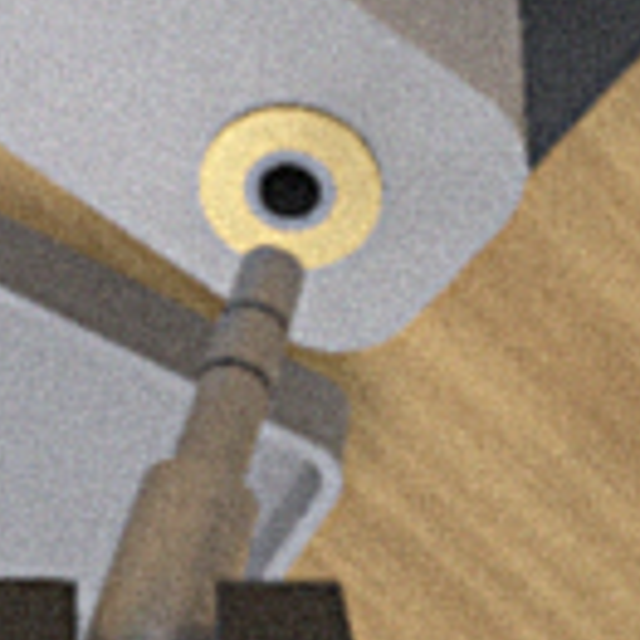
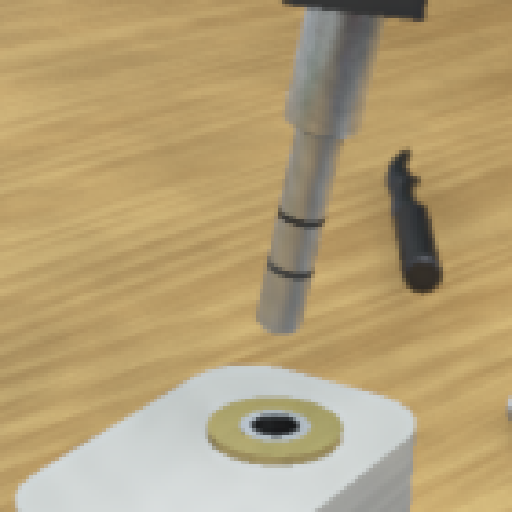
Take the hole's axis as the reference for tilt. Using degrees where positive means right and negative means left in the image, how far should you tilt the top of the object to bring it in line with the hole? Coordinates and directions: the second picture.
-10°
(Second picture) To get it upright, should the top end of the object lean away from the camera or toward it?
away
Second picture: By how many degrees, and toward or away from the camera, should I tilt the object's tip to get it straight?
5 degrees, toward the camera.
